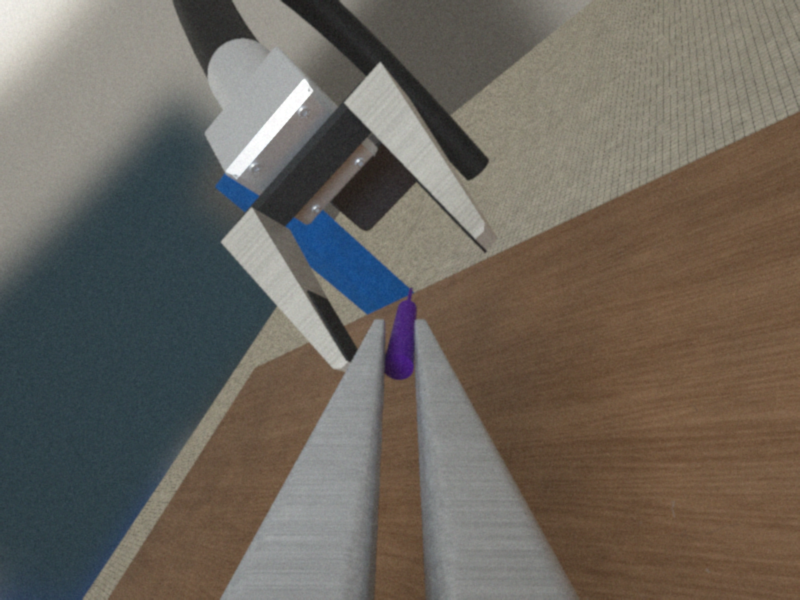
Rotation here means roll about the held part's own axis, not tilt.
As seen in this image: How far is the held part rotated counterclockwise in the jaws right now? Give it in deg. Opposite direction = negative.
-11

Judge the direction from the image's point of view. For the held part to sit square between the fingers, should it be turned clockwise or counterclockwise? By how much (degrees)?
Counterclockwise, 11°
